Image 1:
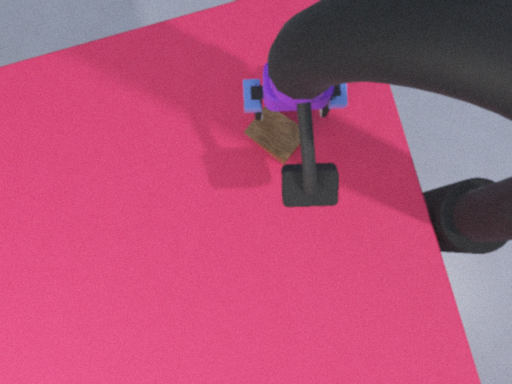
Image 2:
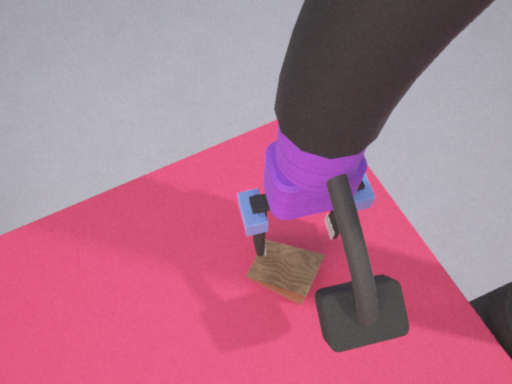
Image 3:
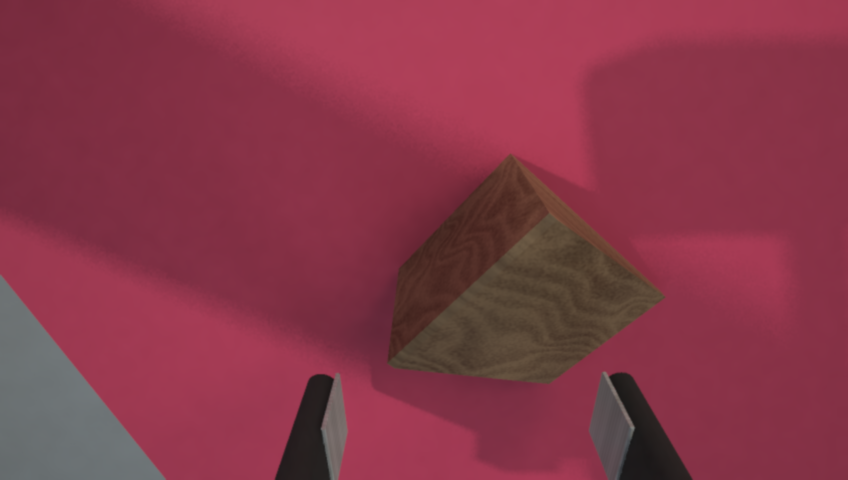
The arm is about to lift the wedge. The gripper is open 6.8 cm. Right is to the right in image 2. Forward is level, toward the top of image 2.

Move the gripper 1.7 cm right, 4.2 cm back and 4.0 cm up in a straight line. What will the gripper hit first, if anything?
Nothing
